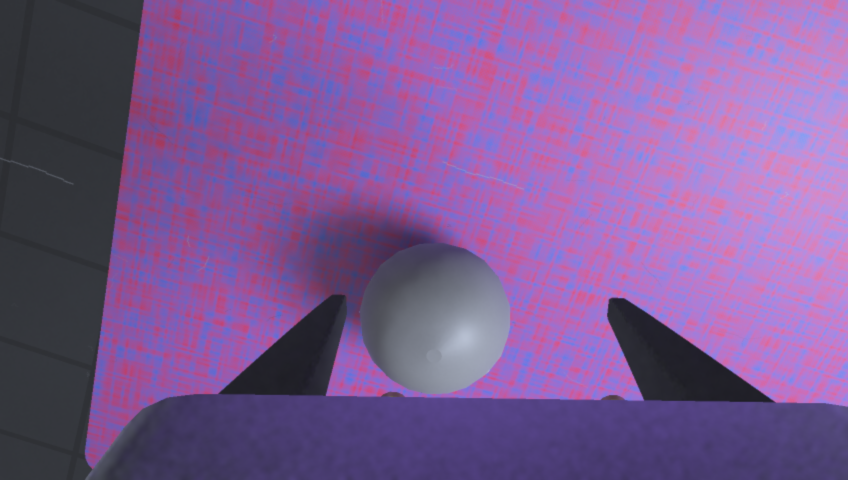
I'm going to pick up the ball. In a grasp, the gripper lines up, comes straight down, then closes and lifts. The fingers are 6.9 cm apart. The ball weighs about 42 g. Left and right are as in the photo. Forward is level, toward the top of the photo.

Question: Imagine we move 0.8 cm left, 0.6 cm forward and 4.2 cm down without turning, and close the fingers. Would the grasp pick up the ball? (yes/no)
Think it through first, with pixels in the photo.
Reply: Open fingertips: (338, 230) and (551, 232)
Their height above the table: 2.7 cm
Way in: clear.
Between the pads: nothing. They close 0.3 cm to the side of it.
Answer: no

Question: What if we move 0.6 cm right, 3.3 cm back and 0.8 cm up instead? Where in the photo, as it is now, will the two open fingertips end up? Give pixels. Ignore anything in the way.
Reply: (368, 425) and (623, 429)
